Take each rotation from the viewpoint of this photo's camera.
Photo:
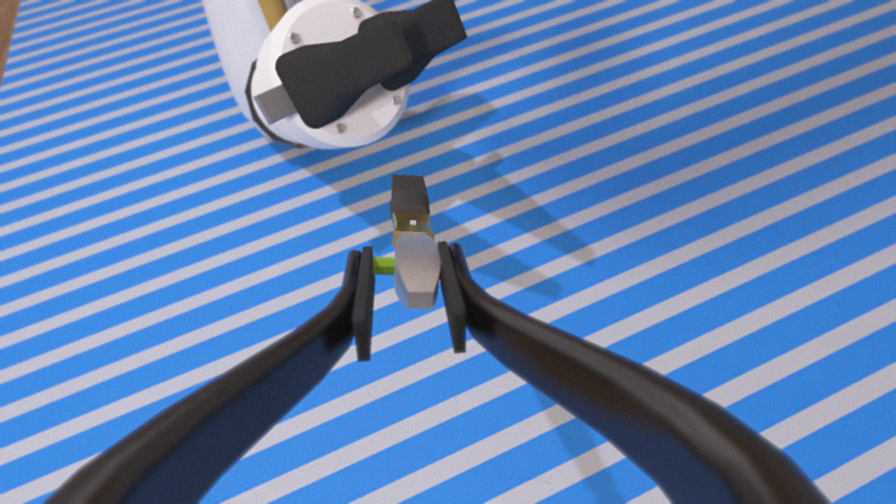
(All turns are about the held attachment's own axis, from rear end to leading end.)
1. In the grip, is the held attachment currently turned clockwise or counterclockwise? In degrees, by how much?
Clockwise, 6 degrees
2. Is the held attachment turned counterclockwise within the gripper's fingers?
No
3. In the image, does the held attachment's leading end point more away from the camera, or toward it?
Away
